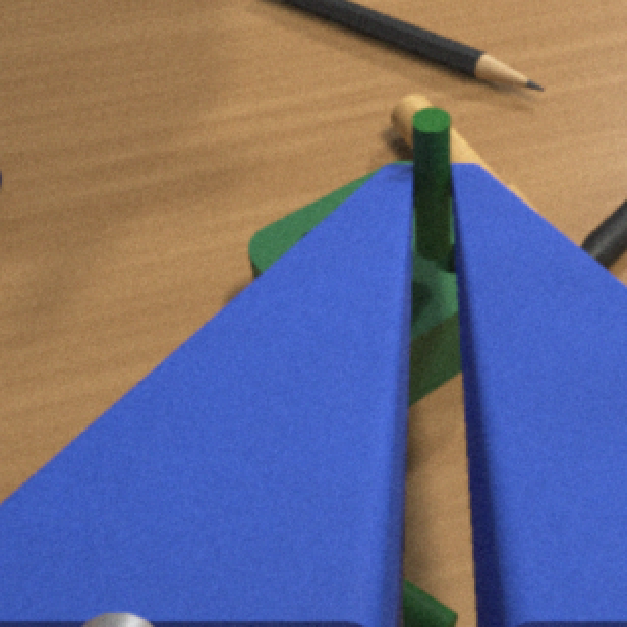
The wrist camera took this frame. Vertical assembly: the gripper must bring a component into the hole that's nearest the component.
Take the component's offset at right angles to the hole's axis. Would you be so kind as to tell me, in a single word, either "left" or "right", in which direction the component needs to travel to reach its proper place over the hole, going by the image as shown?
right

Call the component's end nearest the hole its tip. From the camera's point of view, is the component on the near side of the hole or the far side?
The near side.
